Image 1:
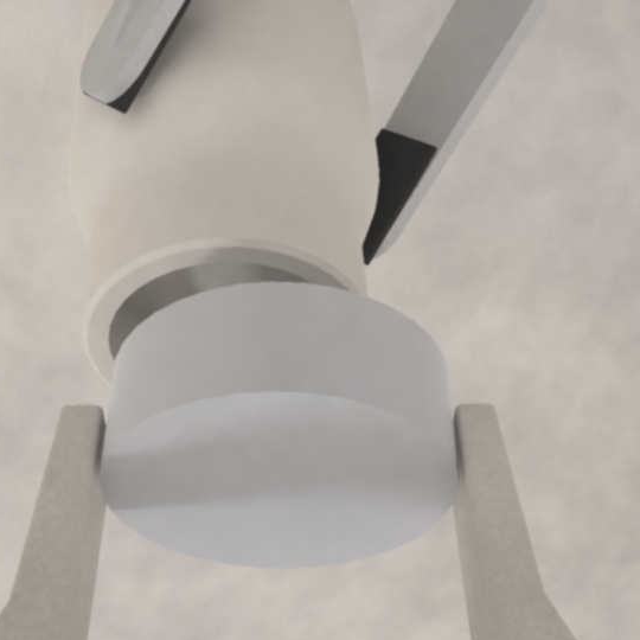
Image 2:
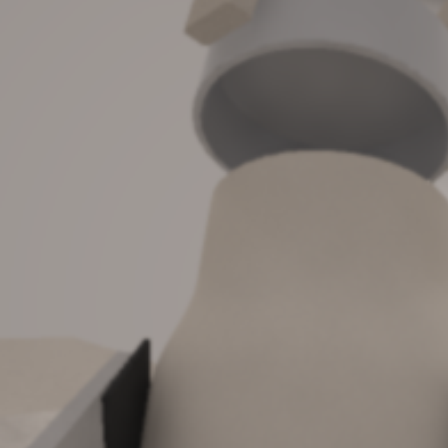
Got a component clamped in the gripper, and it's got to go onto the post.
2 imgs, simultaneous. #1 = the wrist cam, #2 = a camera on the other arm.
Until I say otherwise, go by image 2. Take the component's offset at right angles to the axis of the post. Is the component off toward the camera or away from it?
toward
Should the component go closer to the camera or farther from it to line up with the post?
Farther
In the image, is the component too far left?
Yes
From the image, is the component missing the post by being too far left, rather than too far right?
Yes
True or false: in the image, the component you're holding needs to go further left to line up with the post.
False
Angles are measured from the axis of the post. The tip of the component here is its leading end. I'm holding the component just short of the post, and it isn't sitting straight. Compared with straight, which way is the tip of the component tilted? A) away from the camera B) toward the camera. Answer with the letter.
B
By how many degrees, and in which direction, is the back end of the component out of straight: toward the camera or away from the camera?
4.2°, away from the camera
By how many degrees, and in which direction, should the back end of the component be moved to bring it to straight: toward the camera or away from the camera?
4.2°, toward the camera
